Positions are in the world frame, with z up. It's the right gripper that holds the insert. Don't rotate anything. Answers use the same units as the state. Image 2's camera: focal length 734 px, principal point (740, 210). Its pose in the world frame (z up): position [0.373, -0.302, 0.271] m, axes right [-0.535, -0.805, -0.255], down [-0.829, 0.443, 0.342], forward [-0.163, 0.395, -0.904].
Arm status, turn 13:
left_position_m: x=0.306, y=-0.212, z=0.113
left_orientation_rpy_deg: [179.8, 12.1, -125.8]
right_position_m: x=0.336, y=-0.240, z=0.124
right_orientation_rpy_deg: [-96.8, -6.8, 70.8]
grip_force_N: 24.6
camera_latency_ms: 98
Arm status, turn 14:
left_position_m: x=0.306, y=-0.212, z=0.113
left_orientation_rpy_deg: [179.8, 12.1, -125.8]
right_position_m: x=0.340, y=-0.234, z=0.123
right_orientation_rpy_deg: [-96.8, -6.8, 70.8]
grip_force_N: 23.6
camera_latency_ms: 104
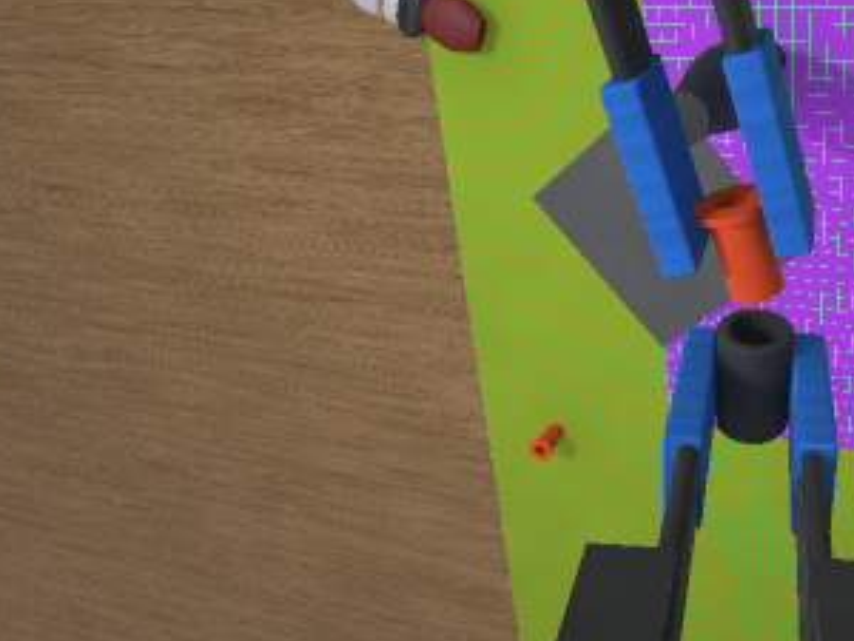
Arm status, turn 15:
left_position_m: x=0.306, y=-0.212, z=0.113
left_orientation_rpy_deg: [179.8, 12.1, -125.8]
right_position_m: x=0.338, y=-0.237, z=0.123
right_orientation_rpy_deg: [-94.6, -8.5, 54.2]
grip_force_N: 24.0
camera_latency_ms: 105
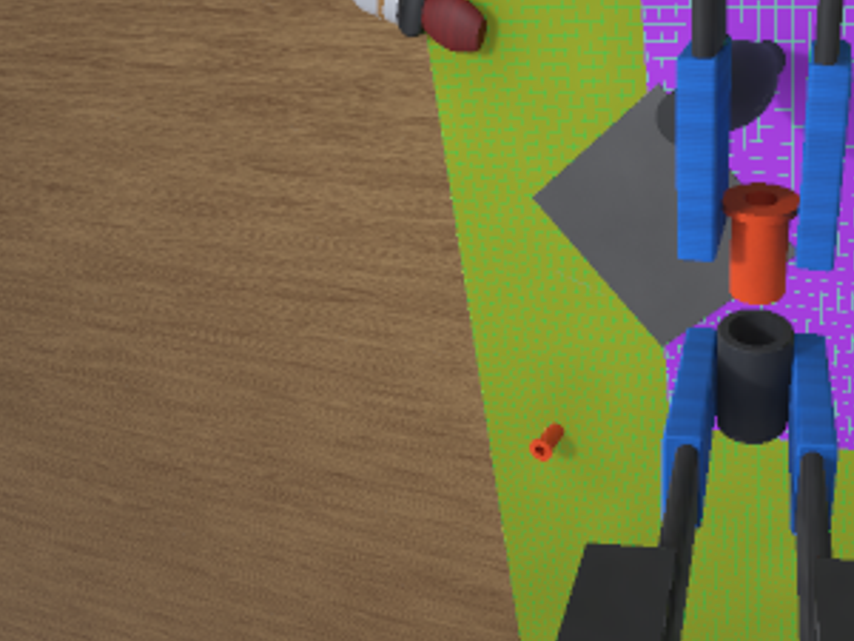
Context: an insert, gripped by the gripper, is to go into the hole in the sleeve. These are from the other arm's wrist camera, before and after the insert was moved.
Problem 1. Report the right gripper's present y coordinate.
-0.237 m
